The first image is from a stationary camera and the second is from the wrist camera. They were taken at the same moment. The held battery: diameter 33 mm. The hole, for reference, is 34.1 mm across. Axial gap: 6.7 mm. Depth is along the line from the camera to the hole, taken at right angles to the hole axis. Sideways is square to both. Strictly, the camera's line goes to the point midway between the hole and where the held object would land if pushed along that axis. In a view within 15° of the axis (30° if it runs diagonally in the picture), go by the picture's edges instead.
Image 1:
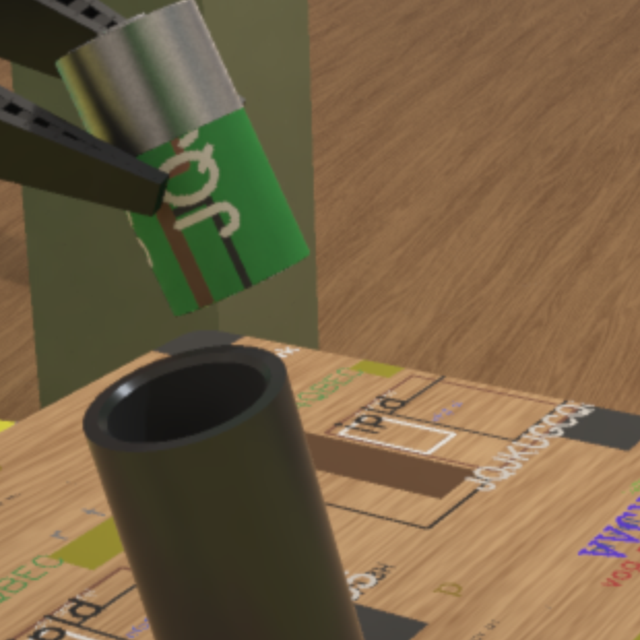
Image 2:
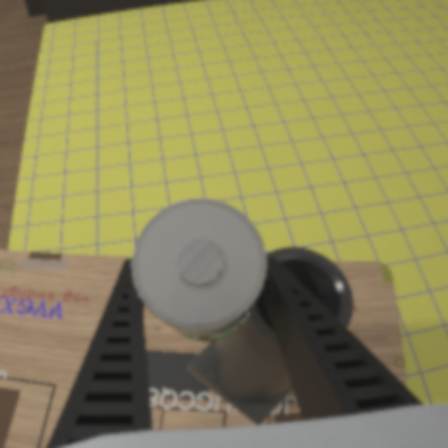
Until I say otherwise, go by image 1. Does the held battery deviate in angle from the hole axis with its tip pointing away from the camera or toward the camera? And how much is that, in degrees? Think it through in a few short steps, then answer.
If it were straight, the held battery would be seen about 67° from end-on
It's seen about 86° from end-on
Its back end leans 86 - 67 = 19° away from the camera, so its tip points toward the camera
Answer: Toward, 19 degrees

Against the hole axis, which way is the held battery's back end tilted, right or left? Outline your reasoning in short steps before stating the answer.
Tip at (242, 285)
50 mm back along its center line: (145, 76)
If it were straight, that would be at (181, 73)
The difference has a component of 33.8 px left
At about 4.7 px/mm, that's 33.8 / 4.7 = 7.2 mm
Its back end leans asin(7.2 / 50) = 8° that way, so its tip points right
Answer: Left

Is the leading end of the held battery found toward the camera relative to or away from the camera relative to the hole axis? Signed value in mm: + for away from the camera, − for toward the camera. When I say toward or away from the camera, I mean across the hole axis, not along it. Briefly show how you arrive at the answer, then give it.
Image 1: tip at (242, 285), hole at (184, 396)
Image 2: tip at (207, 295), hole at (300, 296)
Let g be the gap along the axis, d the offset away from image 1's camera, and s the offset to the right in image 1
s ≈ 18.7 mm
In image 1 it looks 19.3 mm out along the axis: 0.9 g + 0.43 d - 0.01 s = 19.3
In image 2 it looks -17.8 mm out along the axis: 0.51 g - 0.82 d + 0.26 s = -17.8
Solving: g = 6.5 mm, d = 31.7 mm
Answer: 31.7
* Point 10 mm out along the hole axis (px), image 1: (170, 354)
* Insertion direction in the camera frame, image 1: [0.24, 0.87, 0.42]
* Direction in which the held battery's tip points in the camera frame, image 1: [0.42, 0.90, 0.11]
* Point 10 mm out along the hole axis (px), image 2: (308, 285)
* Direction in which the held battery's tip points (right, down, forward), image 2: [0.19, 0.34, 0.92]
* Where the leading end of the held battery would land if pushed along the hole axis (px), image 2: (204, 302)
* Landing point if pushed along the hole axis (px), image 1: (250, 312)
